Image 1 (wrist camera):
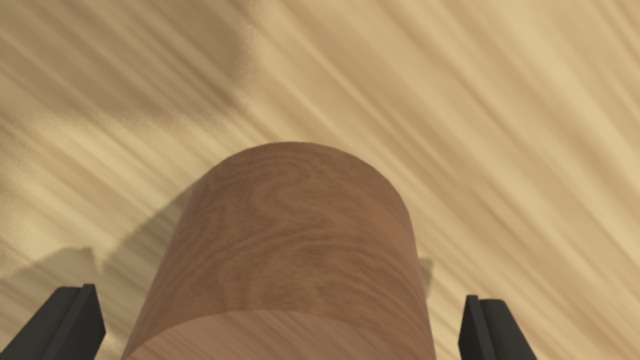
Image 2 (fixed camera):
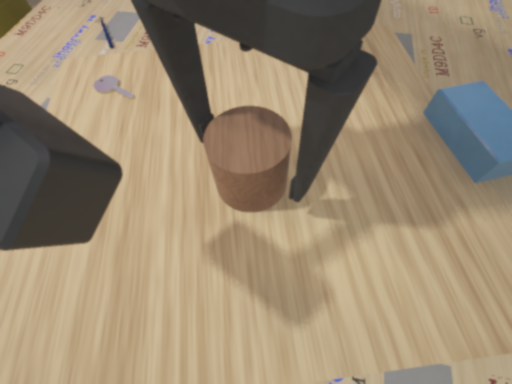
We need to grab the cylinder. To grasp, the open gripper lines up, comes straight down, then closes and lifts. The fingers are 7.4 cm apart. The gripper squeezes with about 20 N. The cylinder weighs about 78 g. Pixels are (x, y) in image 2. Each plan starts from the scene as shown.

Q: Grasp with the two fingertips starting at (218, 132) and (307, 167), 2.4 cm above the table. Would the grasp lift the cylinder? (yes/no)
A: yes

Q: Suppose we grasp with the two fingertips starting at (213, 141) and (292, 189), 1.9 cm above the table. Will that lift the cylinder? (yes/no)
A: yes

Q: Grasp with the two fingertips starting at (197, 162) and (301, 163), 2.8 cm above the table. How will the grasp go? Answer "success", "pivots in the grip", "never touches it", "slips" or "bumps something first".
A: success

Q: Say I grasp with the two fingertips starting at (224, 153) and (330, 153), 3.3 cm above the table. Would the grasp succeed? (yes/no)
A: no

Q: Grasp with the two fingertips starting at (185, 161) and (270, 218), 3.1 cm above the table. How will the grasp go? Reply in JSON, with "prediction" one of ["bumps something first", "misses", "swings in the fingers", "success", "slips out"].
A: {"prediction": "slips out"}

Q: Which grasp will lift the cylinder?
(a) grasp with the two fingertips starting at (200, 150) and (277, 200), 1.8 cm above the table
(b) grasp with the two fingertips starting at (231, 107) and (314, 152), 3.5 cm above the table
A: (a)
